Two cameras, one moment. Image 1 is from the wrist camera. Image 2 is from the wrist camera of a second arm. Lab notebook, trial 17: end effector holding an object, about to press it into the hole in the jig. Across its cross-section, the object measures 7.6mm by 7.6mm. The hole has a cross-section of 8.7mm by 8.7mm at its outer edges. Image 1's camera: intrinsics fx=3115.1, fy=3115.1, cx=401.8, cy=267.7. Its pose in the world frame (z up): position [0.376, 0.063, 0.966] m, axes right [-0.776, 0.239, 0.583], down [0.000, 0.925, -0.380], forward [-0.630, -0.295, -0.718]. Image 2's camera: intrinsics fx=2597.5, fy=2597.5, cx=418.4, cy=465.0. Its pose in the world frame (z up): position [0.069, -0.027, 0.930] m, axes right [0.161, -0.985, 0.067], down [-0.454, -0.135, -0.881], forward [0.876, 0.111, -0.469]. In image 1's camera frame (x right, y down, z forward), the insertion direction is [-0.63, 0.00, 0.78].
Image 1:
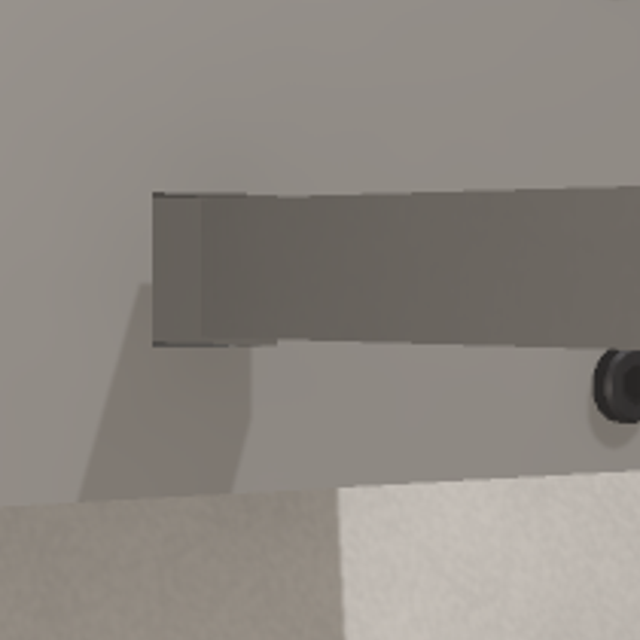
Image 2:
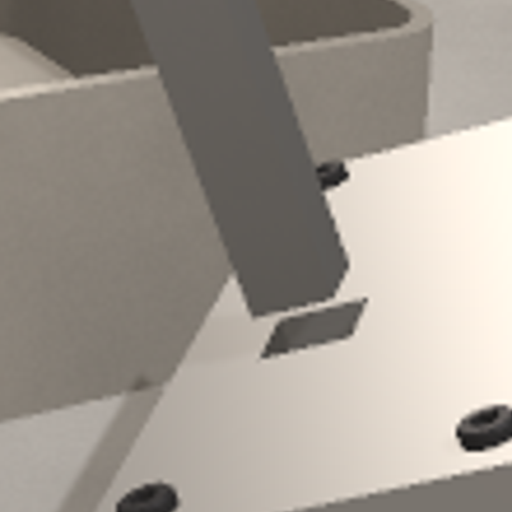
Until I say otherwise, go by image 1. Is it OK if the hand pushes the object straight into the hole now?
Yes. It's lined up and straight, so guide it straight in.
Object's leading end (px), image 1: (257, 268)
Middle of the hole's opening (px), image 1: (216, 270)
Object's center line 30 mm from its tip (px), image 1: (626, 268)
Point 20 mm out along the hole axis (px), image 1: (442, 270)
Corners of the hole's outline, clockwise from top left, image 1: (152, 192), (277, 194), (277, 345), (152, 348)
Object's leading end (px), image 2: (301, 291)
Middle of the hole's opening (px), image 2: (314, 328)
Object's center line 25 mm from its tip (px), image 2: (202, 23)
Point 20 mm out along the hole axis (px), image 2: (236, 118)
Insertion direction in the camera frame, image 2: [0.31, 0.87, 0.39]
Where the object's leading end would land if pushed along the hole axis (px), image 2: (315, 328)
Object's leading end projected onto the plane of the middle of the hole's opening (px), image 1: (219, 268)
